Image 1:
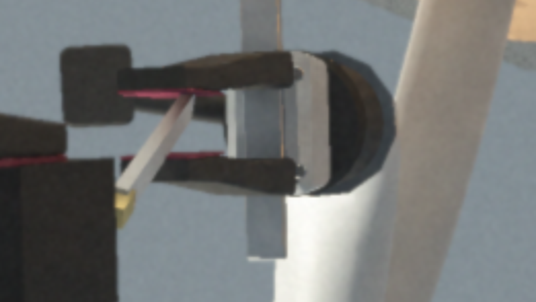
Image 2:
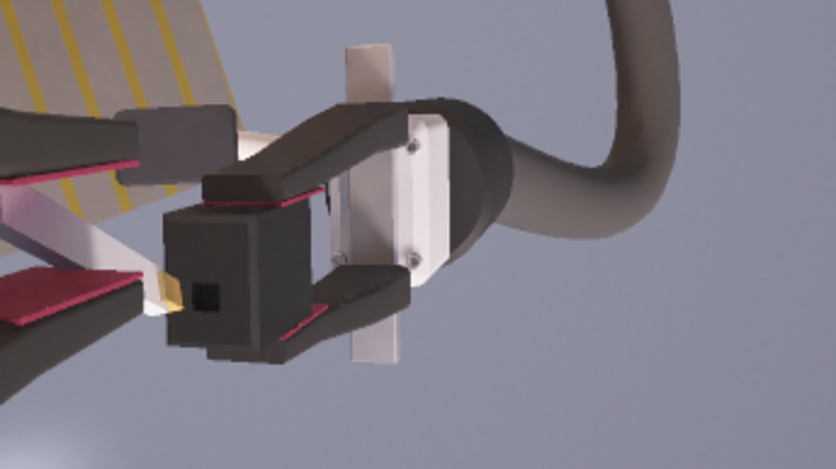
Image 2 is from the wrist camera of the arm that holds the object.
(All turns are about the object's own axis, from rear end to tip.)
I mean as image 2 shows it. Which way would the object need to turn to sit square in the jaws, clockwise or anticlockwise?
Clockwise

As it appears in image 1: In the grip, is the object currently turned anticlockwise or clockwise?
Clockwise
